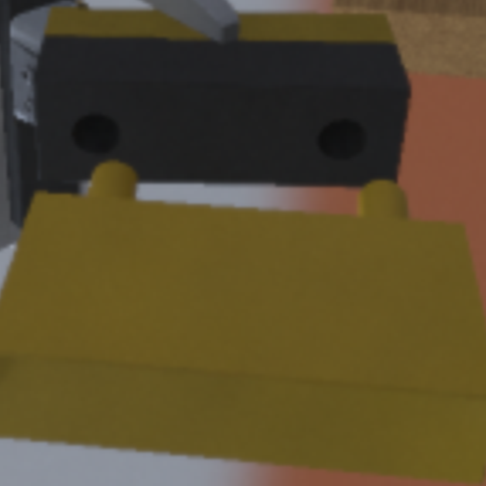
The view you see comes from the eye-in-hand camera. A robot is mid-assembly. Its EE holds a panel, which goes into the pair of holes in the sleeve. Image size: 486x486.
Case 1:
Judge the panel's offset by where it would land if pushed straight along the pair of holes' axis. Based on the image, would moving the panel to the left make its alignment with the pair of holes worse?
No

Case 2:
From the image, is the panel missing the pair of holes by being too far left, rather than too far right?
No

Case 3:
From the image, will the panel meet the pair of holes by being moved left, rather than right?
Yes

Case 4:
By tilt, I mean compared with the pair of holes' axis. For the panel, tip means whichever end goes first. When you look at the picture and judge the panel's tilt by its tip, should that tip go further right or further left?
The tip should go further left.

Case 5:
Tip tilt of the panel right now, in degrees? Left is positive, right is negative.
-5°
